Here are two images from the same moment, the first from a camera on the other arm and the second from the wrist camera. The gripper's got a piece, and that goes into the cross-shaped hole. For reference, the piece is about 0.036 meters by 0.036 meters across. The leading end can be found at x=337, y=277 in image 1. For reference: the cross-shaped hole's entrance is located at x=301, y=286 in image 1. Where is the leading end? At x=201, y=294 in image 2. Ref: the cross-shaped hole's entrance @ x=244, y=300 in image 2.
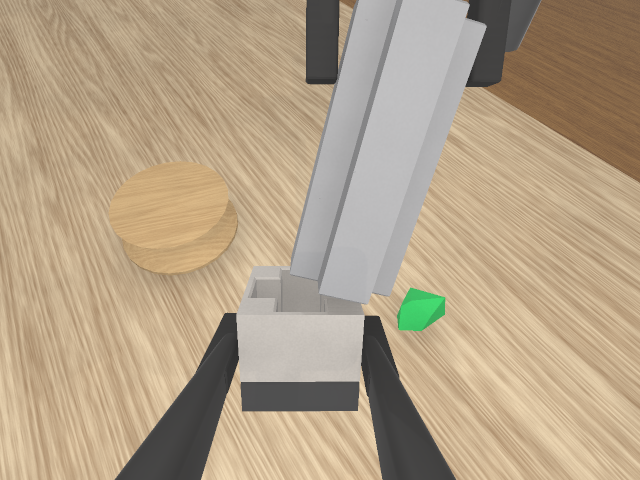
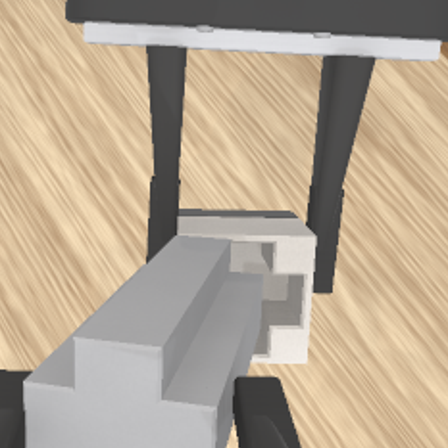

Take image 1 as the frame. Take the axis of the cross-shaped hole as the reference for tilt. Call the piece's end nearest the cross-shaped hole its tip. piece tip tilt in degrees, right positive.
-13
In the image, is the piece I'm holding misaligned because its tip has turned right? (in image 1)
No
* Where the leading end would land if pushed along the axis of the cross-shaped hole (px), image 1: x=337, y=291
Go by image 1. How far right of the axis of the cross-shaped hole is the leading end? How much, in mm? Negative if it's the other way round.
13.6
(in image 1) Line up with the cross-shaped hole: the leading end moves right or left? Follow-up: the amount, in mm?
Left, 13.6 mm
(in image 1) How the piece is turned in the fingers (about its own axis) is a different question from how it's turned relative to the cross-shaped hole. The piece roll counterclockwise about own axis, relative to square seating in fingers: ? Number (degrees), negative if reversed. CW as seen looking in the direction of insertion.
0
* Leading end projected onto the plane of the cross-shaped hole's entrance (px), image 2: x=200, y=288
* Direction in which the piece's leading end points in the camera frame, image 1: [-0.24, 0.92, 0.31]
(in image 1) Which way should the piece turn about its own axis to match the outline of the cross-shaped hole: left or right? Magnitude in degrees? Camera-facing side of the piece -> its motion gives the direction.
0°
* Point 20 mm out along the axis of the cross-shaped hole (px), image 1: x=301, y=236
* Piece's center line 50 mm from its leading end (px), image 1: x=379, y=140
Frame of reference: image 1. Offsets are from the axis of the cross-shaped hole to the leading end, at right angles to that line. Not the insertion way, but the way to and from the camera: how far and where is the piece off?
2.7 mm too close to the camera
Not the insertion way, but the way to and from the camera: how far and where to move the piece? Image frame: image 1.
2.7 mm farther from the camera
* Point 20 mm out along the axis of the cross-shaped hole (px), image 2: x=252, y=323
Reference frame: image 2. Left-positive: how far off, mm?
12.0 mm
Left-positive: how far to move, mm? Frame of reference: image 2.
-12.0 mm
